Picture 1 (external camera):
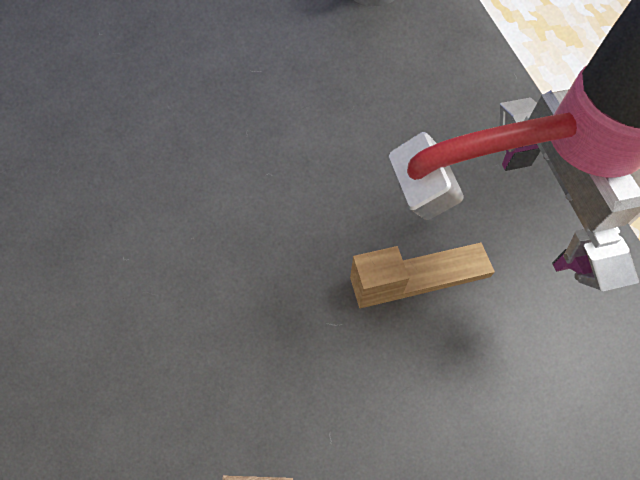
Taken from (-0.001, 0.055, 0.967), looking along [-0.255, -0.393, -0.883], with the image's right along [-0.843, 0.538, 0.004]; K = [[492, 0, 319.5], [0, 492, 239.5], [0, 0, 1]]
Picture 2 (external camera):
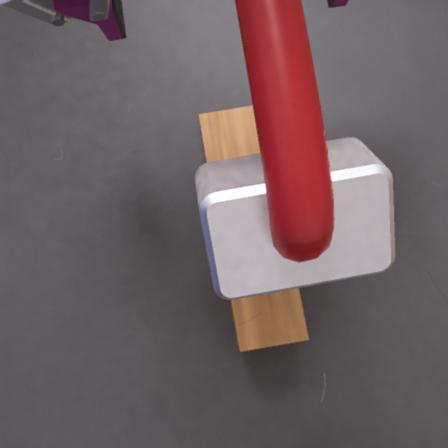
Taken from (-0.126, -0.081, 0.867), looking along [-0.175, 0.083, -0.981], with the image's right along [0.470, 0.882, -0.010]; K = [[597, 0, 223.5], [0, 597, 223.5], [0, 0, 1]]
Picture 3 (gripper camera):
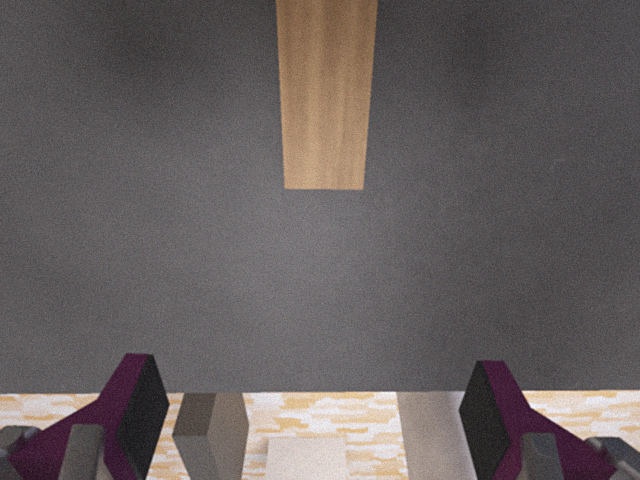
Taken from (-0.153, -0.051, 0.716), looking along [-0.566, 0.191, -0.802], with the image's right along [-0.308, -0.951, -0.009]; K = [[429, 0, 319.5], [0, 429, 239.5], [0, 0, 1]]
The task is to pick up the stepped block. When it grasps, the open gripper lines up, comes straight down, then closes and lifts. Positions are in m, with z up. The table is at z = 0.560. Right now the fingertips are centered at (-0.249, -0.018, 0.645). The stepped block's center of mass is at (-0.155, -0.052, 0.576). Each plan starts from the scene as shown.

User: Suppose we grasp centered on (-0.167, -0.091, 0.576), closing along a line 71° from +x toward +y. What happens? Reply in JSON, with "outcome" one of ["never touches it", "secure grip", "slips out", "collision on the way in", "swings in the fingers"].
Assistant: {"outcome": "collision on the way in"}

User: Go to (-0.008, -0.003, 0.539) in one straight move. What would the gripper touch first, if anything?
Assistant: The stepped block

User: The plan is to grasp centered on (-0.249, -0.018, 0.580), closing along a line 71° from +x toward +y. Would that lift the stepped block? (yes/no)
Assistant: no

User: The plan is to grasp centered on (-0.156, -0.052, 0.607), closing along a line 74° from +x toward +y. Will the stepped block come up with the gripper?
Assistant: No.
